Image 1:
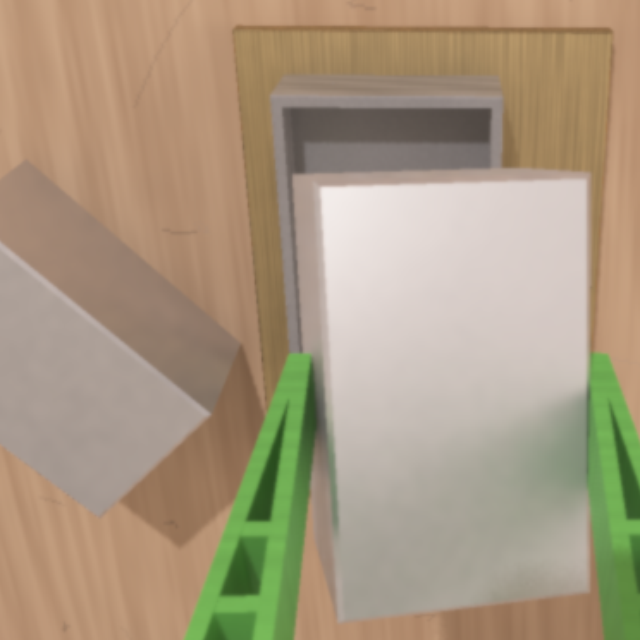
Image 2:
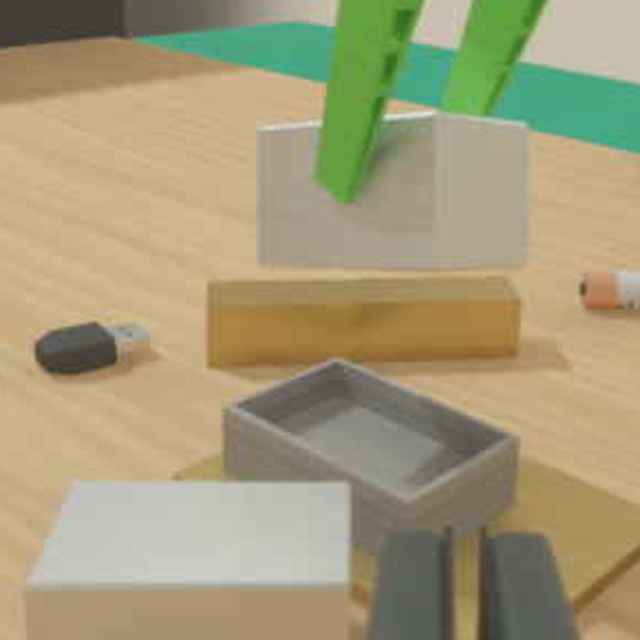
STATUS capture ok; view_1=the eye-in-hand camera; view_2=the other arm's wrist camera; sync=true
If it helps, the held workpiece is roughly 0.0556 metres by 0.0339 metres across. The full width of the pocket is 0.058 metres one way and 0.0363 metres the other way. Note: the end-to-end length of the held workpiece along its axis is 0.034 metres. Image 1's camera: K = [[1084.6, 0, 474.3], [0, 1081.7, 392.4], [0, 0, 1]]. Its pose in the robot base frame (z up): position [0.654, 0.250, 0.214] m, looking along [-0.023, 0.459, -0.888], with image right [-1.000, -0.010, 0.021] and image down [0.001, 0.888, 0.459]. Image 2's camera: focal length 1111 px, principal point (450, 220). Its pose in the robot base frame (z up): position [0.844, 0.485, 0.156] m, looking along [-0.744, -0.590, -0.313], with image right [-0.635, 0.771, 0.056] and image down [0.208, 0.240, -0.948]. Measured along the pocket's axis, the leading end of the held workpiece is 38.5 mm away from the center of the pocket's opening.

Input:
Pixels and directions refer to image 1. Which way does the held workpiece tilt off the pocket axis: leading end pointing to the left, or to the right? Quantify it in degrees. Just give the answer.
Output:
left, 11 degrees
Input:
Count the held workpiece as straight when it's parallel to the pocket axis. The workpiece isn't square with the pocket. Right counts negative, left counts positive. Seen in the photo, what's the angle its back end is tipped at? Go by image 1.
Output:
-11°
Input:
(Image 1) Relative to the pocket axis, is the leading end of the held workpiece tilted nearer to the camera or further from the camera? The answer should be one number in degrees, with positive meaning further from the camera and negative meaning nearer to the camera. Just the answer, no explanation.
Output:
16
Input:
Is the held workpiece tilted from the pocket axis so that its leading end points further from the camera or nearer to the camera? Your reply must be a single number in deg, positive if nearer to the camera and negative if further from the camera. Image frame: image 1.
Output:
-16
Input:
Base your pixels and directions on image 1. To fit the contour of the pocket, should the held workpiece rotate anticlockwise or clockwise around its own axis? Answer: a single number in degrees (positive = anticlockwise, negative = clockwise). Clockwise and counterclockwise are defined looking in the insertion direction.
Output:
0
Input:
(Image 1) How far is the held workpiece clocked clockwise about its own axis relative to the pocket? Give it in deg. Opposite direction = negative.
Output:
0
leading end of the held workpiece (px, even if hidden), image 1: (413, 354)
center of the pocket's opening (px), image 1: (391, 265)
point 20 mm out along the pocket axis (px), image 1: (385, 307)
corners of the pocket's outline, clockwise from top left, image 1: (281, 107), (491, 108), (486, 403), (303, 403)
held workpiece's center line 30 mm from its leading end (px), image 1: (456, 396)
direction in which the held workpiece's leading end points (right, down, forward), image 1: [-0.24, -0.22, 0.95]
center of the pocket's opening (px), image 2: (369, 420)
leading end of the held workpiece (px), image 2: (390, 267)
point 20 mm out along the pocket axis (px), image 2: (372, 345)
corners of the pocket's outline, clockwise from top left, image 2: (233, 404), (337, 360), (509, 436), (409, 495)
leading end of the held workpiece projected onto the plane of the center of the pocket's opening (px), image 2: (384, 413)
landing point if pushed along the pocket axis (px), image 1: (419, 266)
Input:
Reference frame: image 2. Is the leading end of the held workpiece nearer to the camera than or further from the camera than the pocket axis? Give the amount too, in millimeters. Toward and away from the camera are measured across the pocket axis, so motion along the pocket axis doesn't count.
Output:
further, 3.8 mm
